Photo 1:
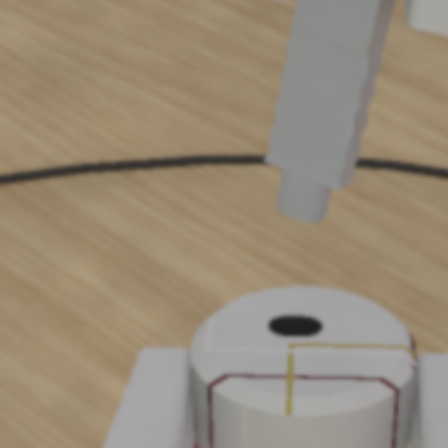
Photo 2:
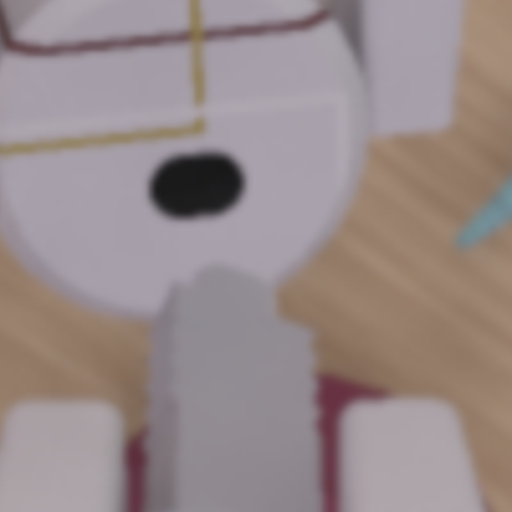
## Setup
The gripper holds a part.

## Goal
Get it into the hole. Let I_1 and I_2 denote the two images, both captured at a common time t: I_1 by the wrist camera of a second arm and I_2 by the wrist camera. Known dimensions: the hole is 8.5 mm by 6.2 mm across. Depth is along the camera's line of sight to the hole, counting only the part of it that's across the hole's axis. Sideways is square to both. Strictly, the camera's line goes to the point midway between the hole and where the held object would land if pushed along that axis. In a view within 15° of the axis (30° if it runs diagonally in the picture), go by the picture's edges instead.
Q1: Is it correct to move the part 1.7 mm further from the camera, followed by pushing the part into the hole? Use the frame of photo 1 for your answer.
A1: No. That move goes the wrong way. Tilt the part's tail end 10 degrees to the left, pivoting on its leading end. Twist it 25 degrees anticlockwise, as seen from its tail end. Shift the part 1.7 mm nearer to the camera. Then push it straight in.
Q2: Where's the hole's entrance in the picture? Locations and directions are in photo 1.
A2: (295, 326)
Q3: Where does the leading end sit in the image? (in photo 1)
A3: (300, 211)
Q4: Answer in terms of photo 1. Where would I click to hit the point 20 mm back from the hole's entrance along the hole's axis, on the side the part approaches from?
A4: (297, 207)
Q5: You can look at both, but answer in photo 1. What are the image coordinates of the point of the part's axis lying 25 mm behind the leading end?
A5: (336, 46)
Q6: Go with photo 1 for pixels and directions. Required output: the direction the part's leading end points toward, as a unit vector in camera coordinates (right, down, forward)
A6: [-0.20, 0.80, 0.57]
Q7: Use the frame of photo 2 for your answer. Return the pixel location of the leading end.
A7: (231, 296)
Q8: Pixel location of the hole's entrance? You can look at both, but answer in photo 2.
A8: (197, 185)
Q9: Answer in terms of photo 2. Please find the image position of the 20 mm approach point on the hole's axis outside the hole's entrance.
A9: (239, 285)
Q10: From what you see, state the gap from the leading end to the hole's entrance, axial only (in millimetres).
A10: 18.4 mm
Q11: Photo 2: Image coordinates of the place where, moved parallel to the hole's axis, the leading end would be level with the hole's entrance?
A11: (193, 204)
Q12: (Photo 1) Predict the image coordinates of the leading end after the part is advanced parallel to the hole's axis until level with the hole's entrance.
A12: (298, 320)
